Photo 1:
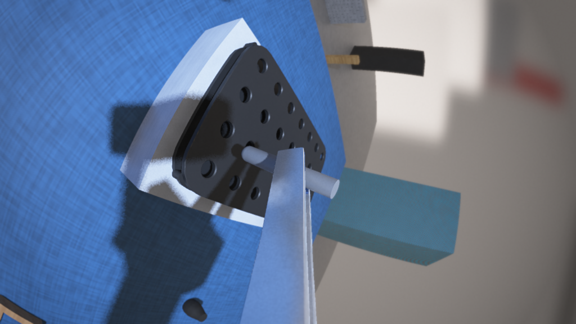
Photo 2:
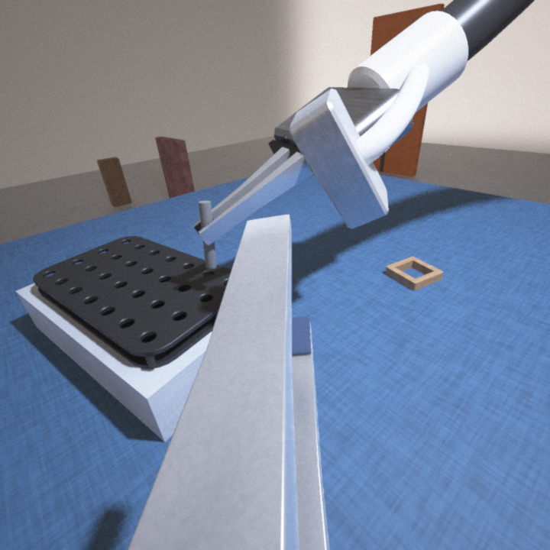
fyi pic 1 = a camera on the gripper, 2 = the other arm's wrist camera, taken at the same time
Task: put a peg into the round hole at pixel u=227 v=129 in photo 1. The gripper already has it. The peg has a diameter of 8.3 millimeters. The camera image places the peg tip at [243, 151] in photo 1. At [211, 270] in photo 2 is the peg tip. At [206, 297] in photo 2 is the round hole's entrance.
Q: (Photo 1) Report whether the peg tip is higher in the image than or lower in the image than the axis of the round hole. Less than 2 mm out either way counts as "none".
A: Lower
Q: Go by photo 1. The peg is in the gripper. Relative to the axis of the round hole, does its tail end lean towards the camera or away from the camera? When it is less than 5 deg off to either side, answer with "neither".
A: neither
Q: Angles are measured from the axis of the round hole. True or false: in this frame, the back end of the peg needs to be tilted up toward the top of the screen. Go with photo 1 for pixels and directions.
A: True
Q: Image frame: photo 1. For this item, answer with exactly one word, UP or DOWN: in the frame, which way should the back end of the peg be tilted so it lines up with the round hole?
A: UP
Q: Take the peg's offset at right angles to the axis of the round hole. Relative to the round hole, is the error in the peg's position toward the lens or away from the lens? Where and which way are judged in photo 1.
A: Toward the lens
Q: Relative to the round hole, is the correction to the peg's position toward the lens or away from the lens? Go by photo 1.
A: Away from the lens
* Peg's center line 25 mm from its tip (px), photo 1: [282, 167]
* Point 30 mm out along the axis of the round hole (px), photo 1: [268, 136]
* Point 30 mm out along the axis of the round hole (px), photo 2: [198, 263]
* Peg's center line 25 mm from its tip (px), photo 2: [208, 238]
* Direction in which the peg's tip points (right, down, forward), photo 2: [0.01, 0.91, 0.42]
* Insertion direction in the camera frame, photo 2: [0.06, 0.85, 0.52]
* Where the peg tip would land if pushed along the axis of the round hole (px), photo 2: [215, 290]
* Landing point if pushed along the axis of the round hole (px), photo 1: [220, 146]
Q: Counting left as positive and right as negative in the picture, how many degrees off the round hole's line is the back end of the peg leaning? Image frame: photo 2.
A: -4°
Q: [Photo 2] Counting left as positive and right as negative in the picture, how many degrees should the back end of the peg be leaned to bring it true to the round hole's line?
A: 4°
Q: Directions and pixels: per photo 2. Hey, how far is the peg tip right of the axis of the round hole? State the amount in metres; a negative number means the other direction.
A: 0.0081
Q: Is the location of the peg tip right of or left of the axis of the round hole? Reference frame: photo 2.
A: Right
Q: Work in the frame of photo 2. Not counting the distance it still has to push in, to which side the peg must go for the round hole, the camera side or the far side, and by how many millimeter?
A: To the camera side, 7.0 mm.
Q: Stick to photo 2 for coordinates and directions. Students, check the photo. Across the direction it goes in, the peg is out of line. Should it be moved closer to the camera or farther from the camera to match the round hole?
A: Closer
